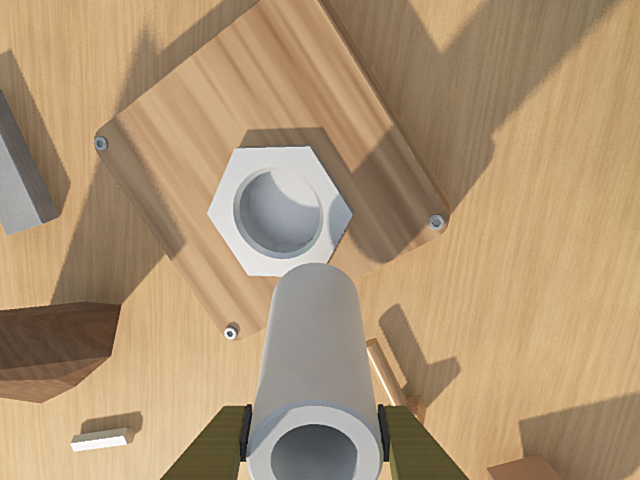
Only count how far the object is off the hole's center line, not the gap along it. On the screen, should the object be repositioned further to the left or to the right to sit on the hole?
It should be repositioned further to the left.

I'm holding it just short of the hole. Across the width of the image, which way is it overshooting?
To the right.

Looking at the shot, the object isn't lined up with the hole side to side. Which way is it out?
Right

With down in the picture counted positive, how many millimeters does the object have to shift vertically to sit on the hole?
-29.1 mm

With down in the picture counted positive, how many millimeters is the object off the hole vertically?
29.1 mm

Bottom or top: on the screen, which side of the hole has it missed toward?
bottom

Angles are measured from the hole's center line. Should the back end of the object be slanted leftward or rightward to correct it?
It should be slanted leftward.

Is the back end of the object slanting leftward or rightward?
It slants rightward.

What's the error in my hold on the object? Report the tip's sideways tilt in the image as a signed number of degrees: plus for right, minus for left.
-15°
